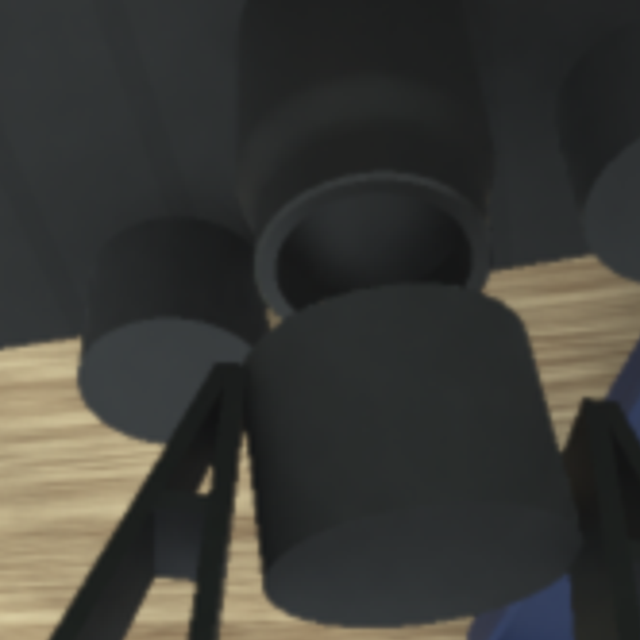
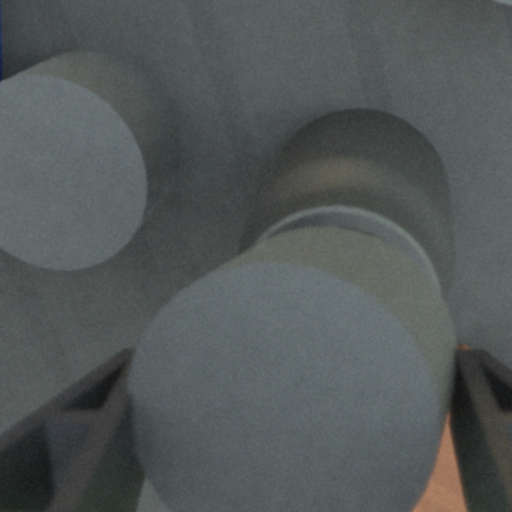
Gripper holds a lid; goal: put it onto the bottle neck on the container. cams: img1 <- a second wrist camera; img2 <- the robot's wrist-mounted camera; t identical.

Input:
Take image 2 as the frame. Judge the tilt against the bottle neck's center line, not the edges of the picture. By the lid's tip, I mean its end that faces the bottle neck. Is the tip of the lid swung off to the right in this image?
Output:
Yes.
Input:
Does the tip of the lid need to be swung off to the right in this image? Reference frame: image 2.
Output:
No.
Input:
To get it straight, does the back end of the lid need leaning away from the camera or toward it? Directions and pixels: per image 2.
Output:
Away from the camera
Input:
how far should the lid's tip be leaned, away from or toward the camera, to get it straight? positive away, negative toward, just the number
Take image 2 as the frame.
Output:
-9°
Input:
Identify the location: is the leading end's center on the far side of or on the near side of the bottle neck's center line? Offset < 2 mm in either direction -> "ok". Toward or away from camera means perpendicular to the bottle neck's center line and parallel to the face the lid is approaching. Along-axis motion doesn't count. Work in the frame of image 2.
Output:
ok
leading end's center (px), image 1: (382, 366)
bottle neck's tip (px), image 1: (373, 268)
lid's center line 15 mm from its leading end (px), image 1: (402, 470)
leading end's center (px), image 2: (326, 356)
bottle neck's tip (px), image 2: (336, 308)
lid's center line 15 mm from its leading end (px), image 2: (303, 387)
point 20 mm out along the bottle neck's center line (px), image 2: (325, 364)
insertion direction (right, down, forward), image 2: [0.12, -0.46, 0.88]
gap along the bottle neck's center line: 18.0 mm
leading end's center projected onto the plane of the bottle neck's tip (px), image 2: (336, 306)
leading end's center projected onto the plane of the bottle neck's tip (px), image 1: (372, 269)
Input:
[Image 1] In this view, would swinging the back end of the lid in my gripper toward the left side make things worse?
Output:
No
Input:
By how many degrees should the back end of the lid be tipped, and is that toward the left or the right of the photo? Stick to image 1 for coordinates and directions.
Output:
4°, toward the left.
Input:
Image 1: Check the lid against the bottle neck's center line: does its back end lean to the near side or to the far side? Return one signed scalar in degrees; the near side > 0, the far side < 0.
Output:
-11
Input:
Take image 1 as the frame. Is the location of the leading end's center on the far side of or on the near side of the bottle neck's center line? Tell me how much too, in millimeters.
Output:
0.2 mm to the far side
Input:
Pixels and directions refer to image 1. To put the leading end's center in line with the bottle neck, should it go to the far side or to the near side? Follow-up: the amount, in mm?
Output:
0.2 mm to the near side
